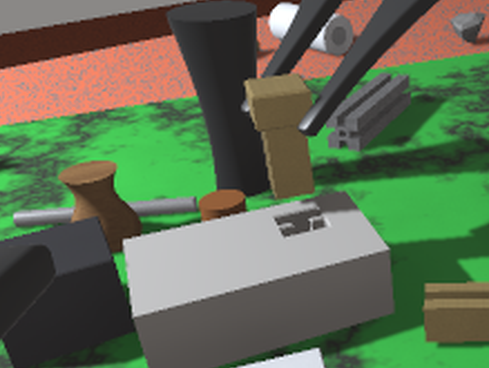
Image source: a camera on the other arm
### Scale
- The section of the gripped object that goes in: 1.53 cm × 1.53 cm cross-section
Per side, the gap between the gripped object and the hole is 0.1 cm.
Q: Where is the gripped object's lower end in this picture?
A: (292, 188)

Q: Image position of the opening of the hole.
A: (301, 220)

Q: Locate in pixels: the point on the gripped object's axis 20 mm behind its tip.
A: (285, 143)

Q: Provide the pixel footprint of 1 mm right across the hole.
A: 2.6

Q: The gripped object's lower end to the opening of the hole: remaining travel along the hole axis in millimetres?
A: 8.0 mm

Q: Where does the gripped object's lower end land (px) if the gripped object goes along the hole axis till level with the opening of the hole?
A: (295, 205)

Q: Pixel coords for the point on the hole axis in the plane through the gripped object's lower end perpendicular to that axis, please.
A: (299, 203)

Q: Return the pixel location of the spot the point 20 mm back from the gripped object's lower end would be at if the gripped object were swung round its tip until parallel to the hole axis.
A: (285, 143)

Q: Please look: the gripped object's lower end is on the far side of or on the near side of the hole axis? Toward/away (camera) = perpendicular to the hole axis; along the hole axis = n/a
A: far side

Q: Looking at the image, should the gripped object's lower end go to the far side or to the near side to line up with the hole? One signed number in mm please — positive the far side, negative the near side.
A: -13.6

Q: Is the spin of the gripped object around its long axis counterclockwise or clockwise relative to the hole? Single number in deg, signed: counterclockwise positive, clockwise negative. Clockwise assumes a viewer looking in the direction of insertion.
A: -4

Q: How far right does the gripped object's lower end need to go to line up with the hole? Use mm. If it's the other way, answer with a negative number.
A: 1.8

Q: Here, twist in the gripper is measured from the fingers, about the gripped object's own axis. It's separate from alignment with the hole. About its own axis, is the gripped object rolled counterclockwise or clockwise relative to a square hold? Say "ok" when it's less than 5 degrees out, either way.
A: clockwise

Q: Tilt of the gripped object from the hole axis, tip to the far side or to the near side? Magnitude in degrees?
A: 0 degrees

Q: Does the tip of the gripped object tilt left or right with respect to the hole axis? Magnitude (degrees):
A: 0 degrees
